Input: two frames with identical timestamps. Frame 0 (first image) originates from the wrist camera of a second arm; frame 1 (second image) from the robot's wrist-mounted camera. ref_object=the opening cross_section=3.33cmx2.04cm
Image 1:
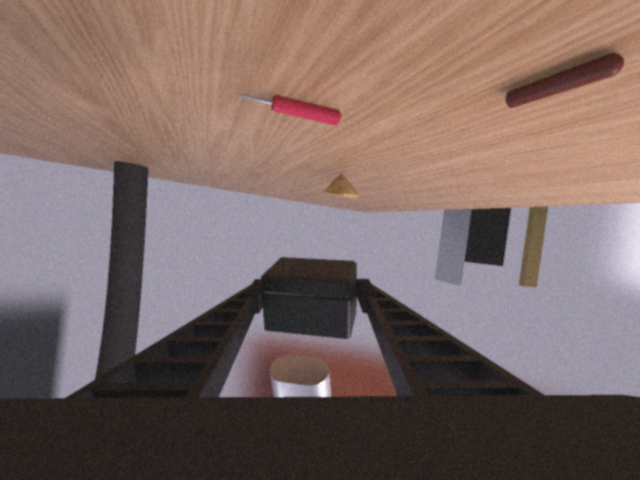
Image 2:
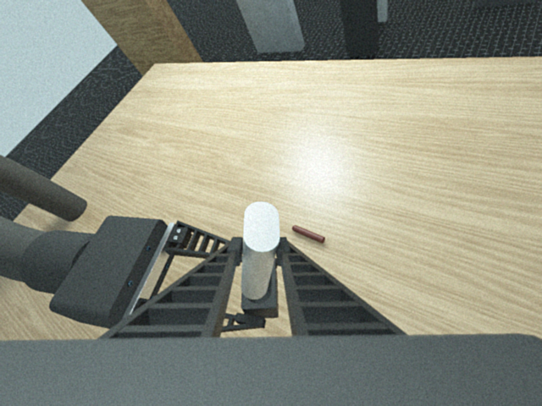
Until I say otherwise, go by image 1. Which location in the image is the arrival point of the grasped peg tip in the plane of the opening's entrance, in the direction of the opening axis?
x=296, y=318
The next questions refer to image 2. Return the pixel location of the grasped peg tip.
x=254, y=277
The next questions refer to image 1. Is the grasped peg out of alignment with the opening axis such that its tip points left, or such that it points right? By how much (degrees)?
Left, 3°
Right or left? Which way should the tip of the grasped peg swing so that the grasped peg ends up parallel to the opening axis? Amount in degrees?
Right, 3°
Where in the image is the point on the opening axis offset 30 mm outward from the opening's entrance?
x=313, y=373
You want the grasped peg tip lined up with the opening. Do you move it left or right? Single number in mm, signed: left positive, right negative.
-7.6
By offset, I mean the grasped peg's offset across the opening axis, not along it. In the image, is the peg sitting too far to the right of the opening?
No
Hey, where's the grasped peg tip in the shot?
x=299, y=369
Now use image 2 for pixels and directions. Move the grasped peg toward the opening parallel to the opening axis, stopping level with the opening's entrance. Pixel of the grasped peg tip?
x=259, y=292
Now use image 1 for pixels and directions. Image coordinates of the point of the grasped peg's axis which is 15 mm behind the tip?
x=301, y=389
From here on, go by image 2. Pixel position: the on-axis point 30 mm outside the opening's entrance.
x=253, y=266
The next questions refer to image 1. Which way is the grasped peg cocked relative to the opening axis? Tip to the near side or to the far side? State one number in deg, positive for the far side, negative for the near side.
-11
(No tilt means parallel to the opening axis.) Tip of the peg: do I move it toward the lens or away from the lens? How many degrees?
Away from the lens, 11°
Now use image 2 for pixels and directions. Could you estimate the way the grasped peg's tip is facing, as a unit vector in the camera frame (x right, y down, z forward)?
[-0.11, 0.63, 0.77]
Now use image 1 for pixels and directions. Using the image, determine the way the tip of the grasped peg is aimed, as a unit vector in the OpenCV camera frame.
[-0.06, -0.90, -0.44]
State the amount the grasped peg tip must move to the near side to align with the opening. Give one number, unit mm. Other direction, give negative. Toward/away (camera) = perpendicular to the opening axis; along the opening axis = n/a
2.6
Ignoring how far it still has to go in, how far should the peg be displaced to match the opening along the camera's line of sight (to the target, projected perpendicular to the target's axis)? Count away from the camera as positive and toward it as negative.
-2.6 mm
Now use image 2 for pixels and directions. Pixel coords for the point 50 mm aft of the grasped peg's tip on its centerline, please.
x=259, y=240
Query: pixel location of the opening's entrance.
x=258, y=283
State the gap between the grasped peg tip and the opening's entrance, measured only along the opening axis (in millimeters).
29.1 mm
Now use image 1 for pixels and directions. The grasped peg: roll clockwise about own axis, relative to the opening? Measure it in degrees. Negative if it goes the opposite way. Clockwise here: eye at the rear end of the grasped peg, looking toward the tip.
0
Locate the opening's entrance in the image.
x=312, y=320
